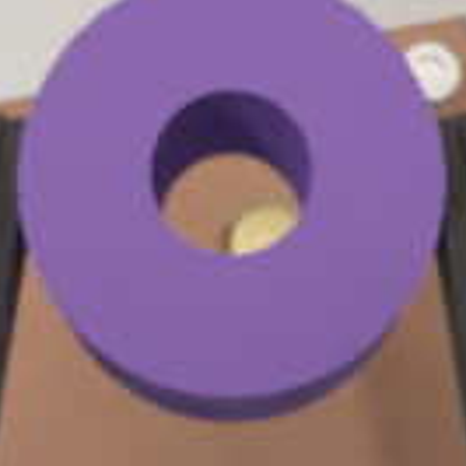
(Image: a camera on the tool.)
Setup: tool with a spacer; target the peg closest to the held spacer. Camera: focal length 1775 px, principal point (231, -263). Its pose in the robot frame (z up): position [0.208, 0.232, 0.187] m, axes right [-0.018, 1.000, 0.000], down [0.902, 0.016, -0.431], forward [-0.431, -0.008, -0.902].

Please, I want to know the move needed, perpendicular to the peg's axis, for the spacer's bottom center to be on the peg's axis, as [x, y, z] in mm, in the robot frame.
[0.1, 2.7, 0.0]
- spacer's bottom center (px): (231, 225)
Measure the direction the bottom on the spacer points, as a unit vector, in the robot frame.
[0.00, 0.00, -1.00]
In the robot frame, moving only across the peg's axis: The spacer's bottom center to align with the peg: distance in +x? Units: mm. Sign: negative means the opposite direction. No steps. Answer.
0
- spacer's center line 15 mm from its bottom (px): (231, 179)
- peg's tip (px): (269, 245)
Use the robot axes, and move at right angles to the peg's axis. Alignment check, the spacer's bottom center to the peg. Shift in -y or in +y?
+y
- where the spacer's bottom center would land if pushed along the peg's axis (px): (231, 244)
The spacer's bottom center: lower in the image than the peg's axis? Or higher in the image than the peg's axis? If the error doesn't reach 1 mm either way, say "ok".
ok
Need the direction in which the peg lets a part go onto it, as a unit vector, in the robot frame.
[0.00, 0.00, -1.00]
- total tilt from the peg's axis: 0°
